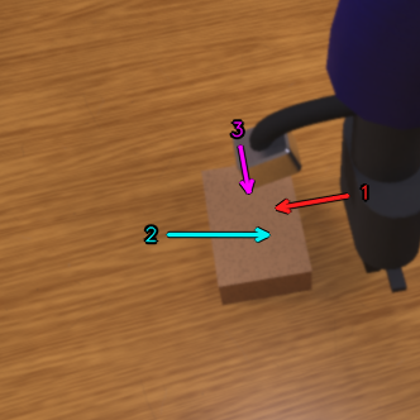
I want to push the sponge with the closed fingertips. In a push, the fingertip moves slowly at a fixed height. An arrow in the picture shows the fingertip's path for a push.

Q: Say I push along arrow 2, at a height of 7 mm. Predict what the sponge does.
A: It slides along with almost no turn.
